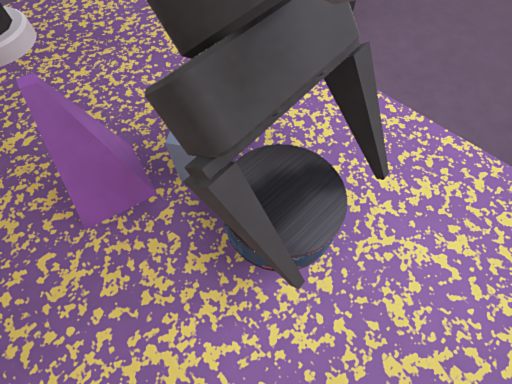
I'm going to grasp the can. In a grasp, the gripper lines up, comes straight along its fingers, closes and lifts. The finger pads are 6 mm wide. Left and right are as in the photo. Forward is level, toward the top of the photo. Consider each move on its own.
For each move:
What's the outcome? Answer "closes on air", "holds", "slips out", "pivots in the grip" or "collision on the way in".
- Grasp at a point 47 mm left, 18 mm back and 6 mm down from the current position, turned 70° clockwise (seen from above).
slips out
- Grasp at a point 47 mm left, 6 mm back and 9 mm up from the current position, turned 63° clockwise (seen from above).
closes on air
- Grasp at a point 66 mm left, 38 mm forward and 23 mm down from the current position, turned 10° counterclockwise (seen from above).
collision on the way in
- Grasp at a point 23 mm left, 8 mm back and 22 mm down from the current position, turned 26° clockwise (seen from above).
holds
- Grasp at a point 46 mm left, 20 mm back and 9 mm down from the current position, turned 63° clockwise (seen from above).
slips out
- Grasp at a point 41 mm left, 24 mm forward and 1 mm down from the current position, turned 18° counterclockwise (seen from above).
holds
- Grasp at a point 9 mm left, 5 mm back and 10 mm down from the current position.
slips out
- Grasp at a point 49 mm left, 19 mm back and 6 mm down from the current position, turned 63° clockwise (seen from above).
slips out
